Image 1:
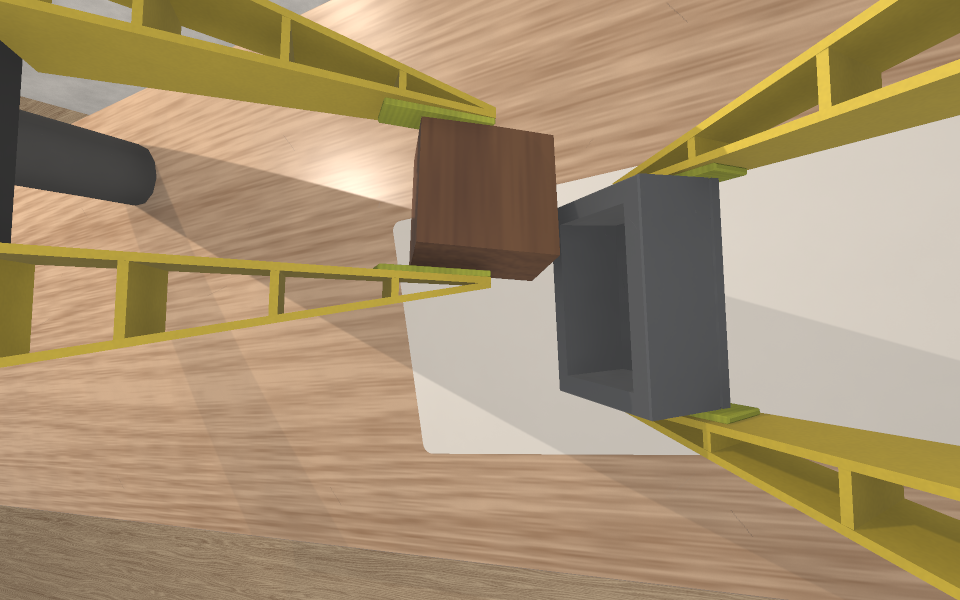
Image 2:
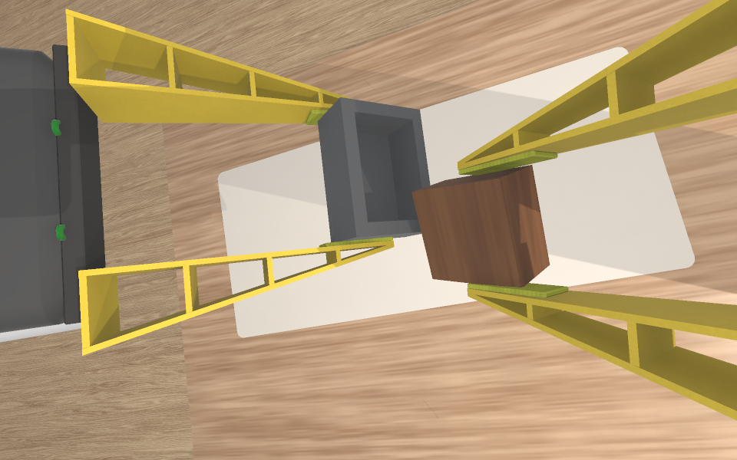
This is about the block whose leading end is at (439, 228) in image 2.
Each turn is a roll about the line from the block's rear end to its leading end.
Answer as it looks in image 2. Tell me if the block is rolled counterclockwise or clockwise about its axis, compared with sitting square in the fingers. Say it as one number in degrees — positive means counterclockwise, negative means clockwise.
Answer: 14.6
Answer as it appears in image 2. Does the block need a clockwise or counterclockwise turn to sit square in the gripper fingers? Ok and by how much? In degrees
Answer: 14.6° clockwise
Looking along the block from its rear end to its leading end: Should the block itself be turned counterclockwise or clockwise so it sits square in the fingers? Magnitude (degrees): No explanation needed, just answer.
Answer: 14.6° clockwise
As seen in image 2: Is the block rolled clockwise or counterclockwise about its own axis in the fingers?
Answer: Counterclockwise
